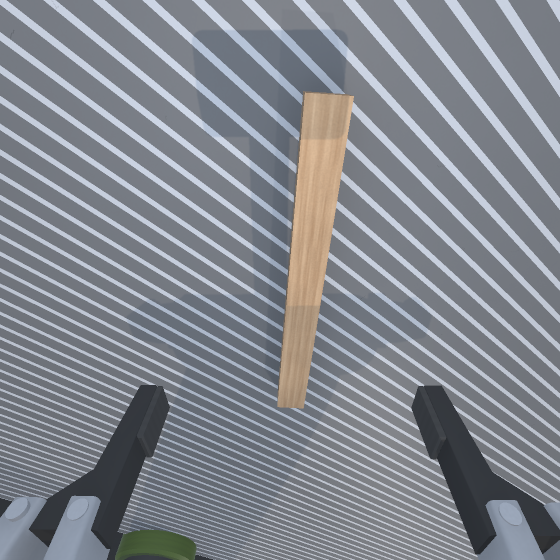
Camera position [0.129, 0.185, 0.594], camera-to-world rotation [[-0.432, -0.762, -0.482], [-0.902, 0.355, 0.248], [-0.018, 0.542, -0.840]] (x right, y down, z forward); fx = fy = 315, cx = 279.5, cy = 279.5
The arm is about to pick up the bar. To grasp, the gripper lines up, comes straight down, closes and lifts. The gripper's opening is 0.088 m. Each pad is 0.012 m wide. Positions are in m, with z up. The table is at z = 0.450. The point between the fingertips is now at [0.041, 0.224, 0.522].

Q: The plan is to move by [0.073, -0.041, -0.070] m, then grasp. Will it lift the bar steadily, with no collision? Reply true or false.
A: true
